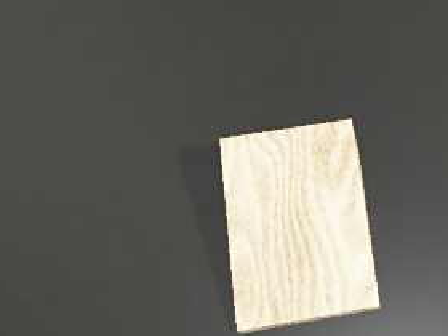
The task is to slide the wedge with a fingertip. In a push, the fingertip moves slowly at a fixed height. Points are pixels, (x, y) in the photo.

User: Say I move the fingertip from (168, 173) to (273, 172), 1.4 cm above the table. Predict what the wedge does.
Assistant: It slides, and turns clockwise by about 25° (seen from above).
